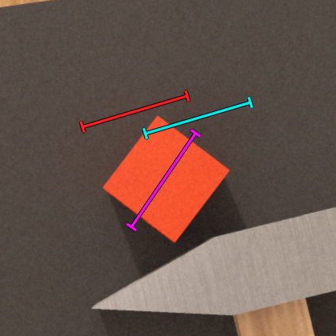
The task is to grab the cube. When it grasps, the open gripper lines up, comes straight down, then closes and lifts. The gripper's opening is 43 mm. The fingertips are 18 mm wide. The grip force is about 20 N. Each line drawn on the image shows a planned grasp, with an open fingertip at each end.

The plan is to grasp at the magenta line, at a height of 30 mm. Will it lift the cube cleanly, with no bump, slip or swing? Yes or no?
Yes
